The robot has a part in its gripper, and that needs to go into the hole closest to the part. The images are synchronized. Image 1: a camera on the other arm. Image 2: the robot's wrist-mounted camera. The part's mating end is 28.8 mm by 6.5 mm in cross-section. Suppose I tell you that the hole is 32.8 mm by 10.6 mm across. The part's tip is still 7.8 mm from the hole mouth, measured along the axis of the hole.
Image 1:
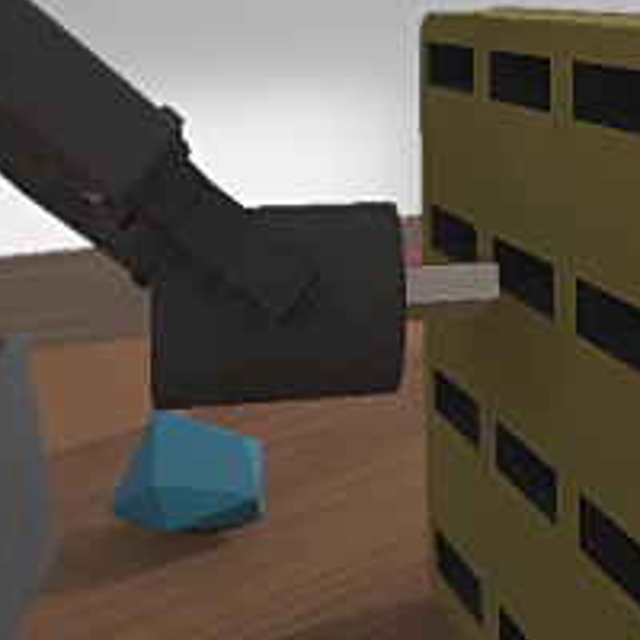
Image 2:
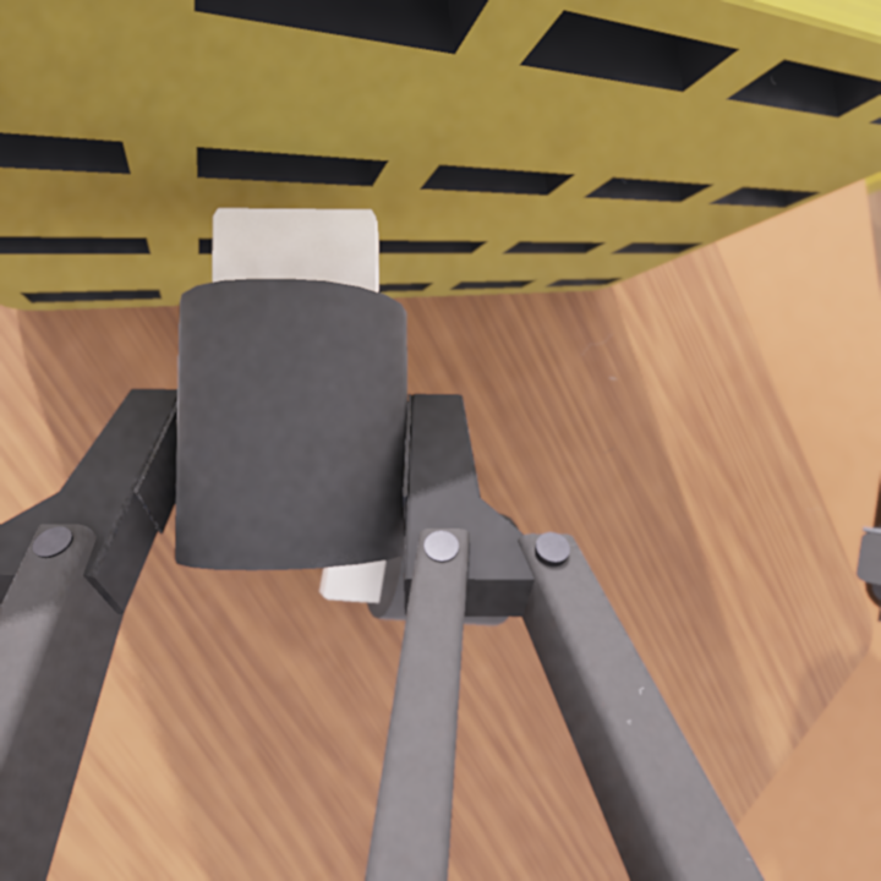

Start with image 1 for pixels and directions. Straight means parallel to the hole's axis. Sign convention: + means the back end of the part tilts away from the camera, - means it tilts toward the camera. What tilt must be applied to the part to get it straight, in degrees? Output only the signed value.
-8
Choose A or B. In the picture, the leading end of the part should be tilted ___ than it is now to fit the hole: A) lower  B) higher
B
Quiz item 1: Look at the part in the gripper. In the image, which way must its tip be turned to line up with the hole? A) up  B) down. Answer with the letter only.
A
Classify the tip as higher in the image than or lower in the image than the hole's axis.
Lower
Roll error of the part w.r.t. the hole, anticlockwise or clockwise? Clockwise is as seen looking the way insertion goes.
Anticlockwise
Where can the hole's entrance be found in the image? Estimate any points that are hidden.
x=521, y=275
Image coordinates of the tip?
x=484, y=291
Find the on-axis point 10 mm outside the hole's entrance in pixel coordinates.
x=474, y=281
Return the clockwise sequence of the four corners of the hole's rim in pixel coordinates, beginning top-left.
x=492, y=234, x=553, y=265, x=554, y=321, x=493, y=284
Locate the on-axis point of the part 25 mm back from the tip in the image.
x=356, y=298
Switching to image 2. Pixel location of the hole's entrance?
x=294, y=169
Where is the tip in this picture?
x=299, y=217
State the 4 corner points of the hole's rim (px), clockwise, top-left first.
x=196, y=146, x=388, y=160, x=372, y=186, x=196, y=177
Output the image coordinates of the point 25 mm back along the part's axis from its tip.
x=298, y=350
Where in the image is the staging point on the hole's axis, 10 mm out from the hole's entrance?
x=302, y=224
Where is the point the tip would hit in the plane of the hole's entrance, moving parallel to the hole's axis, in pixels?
x=292, y=175
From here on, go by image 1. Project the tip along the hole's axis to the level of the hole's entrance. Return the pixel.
x=521, y=287
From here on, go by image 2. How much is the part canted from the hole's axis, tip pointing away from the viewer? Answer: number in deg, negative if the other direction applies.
+4
